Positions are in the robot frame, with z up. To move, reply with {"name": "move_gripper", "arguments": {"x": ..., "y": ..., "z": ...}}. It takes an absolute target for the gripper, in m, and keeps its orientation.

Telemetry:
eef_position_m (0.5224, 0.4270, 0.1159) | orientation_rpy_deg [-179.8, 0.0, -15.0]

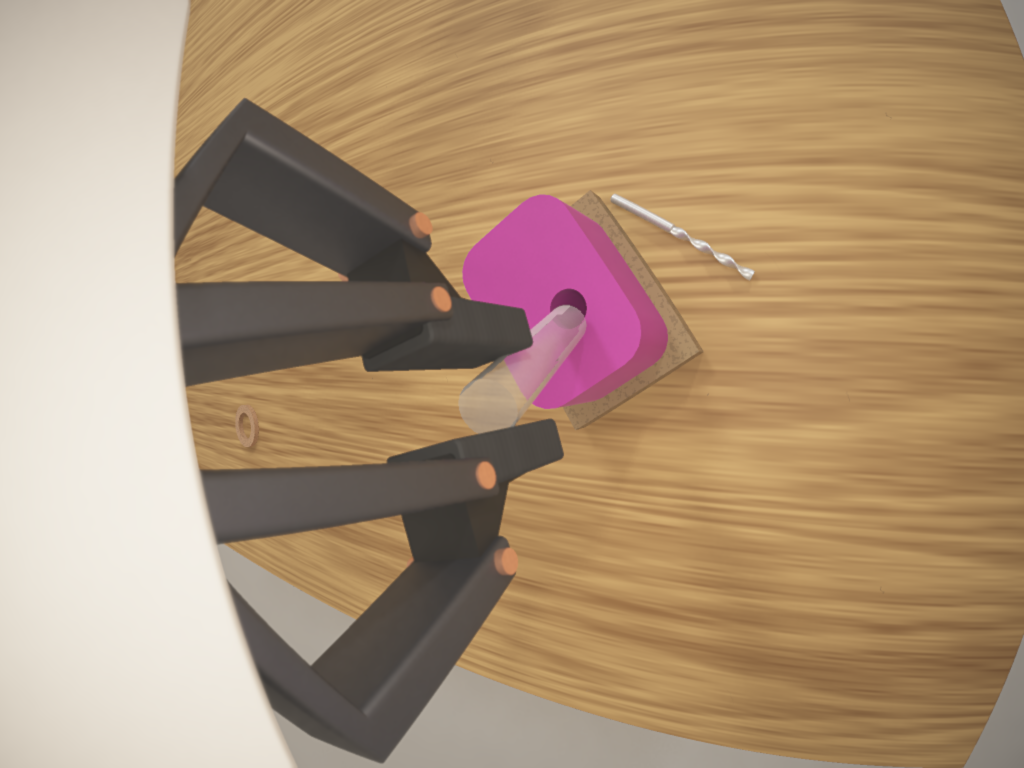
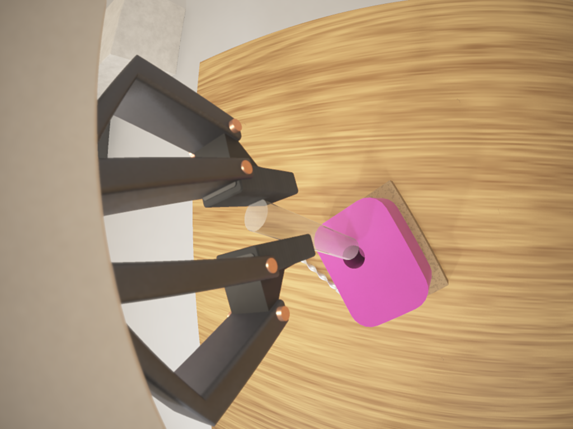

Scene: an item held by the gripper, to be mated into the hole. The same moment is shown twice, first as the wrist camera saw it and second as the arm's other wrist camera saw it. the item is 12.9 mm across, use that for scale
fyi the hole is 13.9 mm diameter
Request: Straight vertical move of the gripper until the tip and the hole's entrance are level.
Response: {"name": "move_gripper", "arguments": {"x": 0.5224, "y": 0.4270, "z": 0.1125}}
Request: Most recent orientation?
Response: [-179.8, 0.0, -15.0]
